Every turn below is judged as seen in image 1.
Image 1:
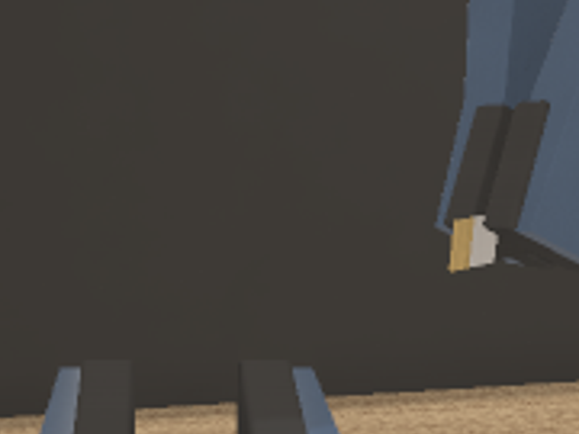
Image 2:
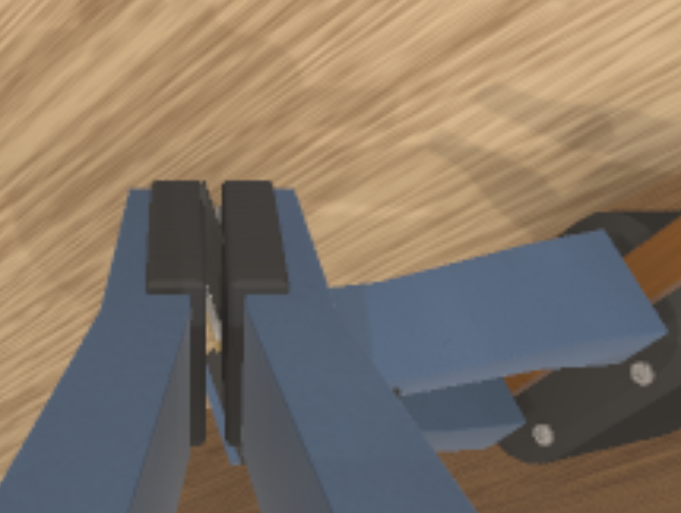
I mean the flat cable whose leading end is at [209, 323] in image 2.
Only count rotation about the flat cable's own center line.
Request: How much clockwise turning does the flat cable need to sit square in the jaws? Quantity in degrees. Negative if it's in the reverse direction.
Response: -15
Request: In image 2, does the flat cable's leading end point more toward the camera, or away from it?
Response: Away
